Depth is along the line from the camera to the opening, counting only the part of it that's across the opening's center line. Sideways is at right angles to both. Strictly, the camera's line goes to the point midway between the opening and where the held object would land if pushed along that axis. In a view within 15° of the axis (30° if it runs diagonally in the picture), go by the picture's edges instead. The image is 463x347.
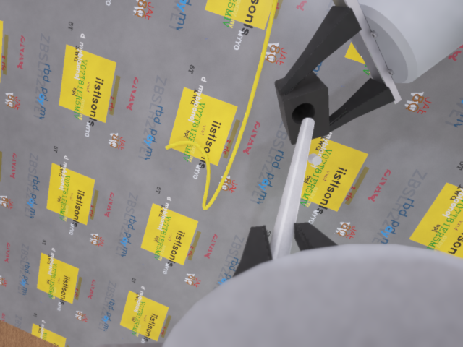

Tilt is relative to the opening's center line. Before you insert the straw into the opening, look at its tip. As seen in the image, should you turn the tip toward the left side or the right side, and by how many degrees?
The left side, 19 degrees

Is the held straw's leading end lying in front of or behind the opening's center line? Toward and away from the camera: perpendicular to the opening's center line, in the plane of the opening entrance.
Behind

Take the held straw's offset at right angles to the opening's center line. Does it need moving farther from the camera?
No.

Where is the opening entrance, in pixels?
(303, 114)

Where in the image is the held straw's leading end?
(308, 123)

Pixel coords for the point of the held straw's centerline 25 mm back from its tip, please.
(303, 140)

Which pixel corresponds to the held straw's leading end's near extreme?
(305, 118)

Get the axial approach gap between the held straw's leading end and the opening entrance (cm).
0.3

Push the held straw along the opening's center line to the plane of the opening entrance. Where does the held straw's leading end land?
(307, 121)

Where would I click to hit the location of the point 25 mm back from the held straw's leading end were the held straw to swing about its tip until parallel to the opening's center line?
(317, 140)
